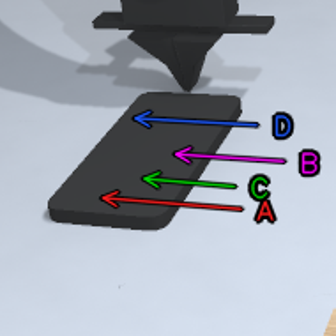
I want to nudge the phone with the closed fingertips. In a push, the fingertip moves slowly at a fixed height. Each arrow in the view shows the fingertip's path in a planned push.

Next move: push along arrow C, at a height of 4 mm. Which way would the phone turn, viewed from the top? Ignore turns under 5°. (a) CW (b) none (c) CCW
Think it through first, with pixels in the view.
The push goes from (234, 186) to (144, 178).
In the view, it goes mostly left.
The center of mass is at (152, 153).
The push's line passes below the center of mass.
Pushing left, below the center of mass, turns it clockwise.
Answer: a
